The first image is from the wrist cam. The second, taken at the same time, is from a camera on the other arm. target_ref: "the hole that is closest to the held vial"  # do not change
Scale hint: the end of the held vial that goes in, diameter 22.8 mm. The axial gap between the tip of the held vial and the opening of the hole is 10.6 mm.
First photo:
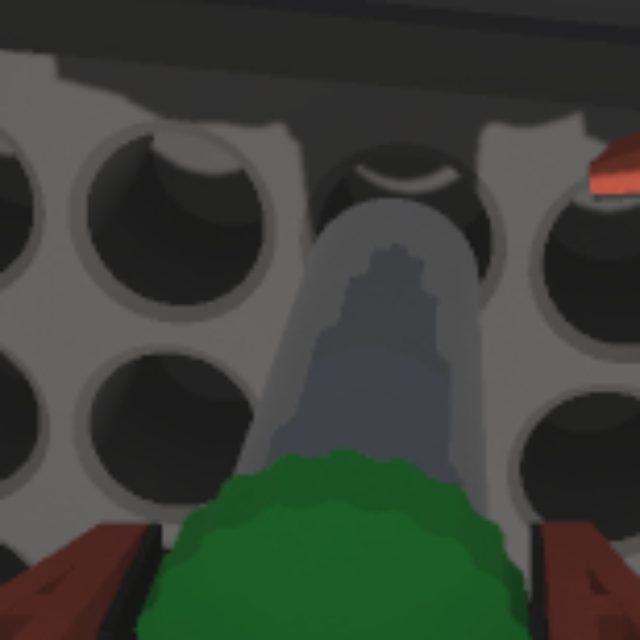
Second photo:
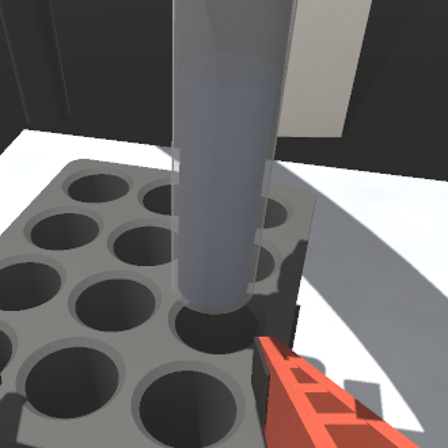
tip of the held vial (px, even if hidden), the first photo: (392, 281)
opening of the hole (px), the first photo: (403, 246)
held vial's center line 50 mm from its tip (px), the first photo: (373, 412)
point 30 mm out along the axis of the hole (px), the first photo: (389, 312)
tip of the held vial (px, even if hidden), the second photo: (212, 288)
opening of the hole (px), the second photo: (216, 318)
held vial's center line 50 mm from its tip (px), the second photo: (226, 110)
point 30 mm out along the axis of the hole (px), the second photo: (223, 232)
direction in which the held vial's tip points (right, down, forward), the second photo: [-0.01, 0.70, 0.71]
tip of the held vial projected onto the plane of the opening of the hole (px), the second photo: (210, 316)
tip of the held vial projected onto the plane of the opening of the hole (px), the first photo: (397, 259)
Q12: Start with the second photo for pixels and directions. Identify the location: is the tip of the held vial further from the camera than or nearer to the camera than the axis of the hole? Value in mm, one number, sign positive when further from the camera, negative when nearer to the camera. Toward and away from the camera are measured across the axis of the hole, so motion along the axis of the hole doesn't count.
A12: 1.0
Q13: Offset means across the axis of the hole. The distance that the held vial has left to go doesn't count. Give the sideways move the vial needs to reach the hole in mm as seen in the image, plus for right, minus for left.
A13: +1.9 mm
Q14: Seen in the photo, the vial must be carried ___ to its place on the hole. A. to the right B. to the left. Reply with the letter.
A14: A
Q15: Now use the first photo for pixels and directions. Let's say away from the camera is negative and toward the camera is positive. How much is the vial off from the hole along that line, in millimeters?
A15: -2.1 mm
